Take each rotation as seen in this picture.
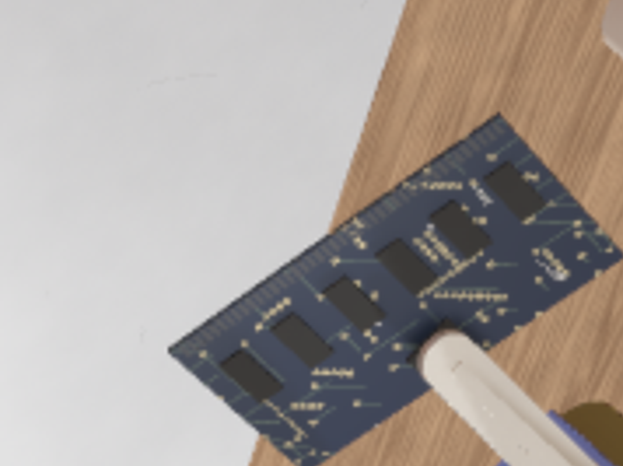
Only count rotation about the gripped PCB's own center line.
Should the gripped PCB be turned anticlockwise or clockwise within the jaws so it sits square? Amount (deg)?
anticlockwise, 20°

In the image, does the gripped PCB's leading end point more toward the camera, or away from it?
toward
